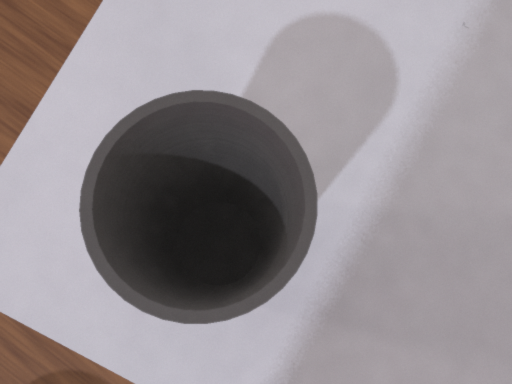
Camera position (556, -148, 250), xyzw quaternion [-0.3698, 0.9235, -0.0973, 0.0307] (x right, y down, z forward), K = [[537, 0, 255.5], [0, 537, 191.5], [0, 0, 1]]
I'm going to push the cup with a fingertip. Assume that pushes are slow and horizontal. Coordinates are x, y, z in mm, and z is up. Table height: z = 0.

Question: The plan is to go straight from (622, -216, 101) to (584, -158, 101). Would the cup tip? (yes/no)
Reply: yes

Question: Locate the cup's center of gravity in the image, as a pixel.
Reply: (211, 228)
